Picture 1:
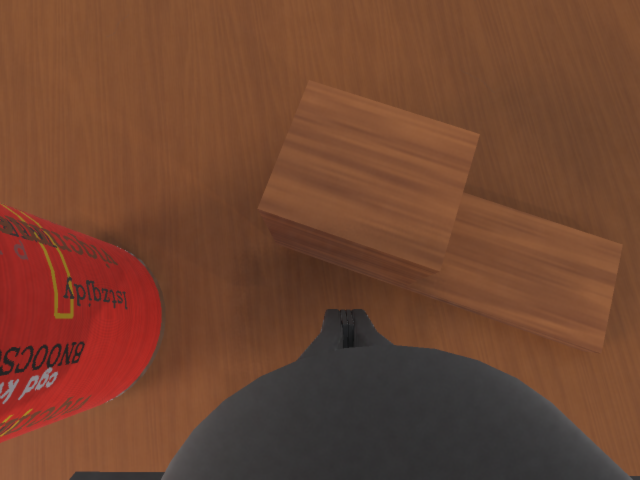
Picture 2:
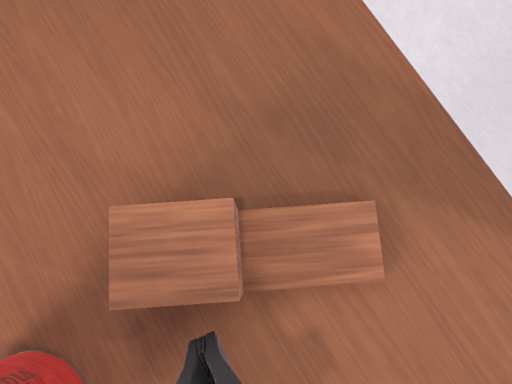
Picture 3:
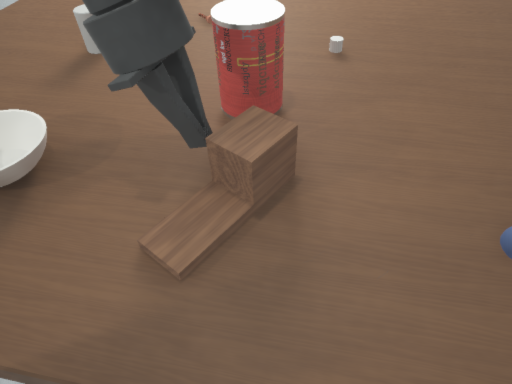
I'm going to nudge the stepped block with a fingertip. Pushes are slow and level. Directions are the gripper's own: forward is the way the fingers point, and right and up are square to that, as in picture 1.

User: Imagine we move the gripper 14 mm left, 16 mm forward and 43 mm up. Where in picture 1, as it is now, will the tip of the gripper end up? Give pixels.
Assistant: (310, 222)

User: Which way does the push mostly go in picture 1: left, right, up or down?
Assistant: up

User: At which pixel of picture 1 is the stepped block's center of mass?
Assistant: (394, 213)

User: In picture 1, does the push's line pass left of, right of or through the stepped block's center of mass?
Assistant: Left of it

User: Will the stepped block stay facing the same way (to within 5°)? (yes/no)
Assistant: no
